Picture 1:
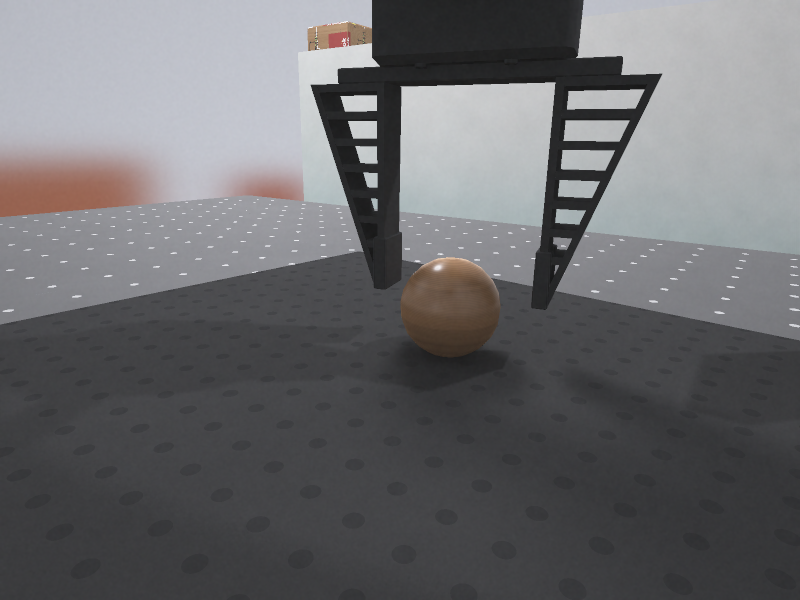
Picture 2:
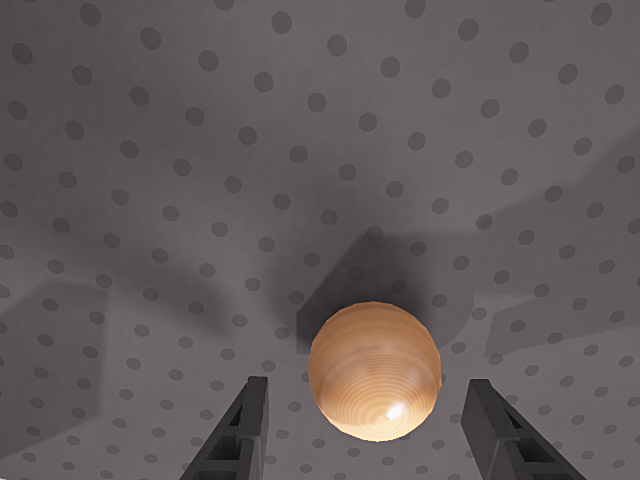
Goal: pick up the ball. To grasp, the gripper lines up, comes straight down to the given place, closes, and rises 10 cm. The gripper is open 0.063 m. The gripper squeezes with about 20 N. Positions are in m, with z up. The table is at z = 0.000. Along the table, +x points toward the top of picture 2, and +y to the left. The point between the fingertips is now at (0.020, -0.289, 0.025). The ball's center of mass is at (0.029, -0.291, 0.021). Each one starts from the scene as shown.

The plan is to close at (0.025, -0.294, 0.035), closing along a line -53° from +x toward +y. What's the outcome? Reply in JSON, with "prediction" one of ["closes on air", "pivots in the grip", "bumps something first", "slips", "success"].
{"prediction": "slips"}

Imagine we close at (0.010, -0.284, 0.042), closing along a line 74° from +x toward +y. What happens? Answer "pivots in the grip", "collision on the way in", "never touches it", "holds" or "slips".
never touches it

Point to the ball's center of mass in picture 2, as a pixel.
(373, 368)

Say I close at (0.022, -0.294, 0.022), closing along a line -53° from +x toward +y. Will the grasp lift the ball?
Yes

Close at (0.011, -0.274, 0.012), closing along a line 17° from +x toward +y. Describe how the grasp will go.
A finger catches its edge, and pushes it aside.

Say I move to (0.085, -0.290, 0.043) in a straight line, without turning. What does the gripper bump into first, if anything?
Nothing

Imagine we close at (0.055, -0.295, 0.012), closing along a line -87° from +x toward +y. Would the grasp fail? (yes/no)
yes

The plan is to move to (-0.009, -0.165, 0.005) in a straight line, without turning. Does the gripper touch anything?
Yes.

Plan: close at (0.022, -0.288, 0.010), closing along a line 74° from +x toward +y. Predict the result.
It's held firmly, and lifts cleanly.

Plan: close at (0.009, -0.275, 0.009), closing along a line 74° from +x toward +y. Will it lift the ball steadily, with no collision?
No.

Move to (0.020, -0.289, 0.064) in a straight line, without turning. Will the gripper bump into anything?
No.

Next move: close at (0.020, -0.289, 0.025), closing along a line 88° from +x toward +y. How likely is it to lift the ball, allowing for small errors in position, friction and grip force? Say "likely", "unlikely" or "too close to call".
likely
